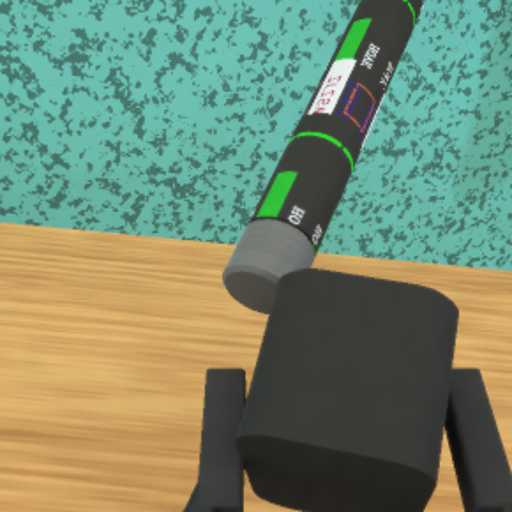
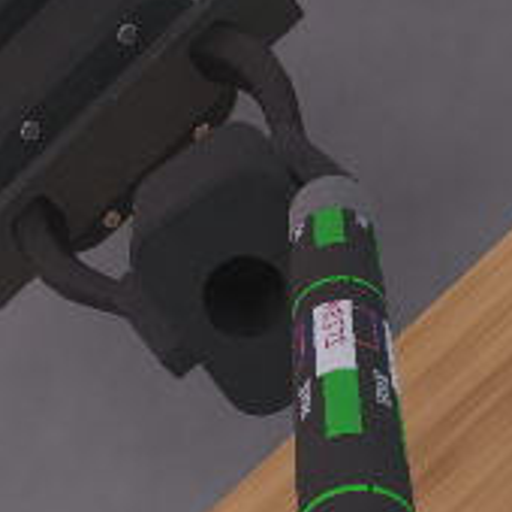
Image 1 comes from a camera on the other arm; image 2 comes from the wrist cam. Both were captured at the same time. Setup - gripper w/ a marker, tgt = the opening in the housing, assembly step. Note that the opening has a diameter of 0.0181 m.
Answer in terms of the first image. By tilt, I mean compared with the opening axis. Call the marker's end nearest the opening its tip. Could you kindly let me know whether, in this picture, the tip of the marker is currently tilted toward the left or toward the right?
The tip is tilted toward the left.

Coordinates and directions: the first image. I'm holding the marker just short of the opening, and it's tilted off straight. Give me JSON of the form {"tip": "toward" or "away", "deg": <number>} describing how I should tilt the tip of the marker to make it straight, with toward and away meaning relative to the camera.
{"tip": "away", "deg": 3}

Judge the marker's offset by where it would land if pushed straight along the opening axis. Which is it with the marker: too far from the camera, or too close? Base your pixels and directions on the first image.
Too close to the camera, 2.1 mm.

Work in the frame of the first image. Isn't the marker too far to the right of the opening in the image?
No

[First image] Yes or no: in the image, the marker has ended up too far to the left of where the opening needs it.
Yes
